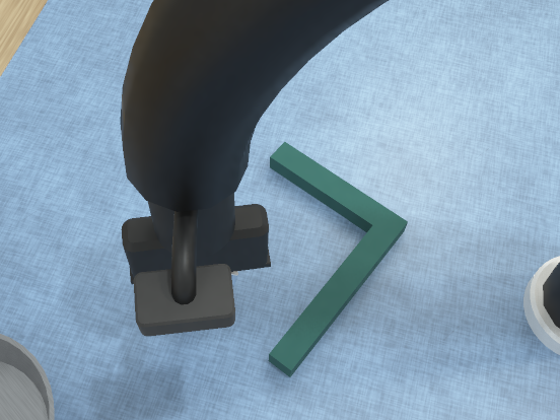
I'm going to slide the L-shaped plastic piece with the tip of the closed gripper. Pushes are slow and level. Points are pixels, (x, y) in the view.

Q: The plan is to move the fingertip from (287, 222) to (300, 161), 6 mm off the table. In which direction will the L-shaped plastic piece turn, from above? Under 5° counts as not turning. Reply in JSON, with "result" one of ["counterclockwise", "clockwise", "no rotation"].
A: {"result": "clockwise"}
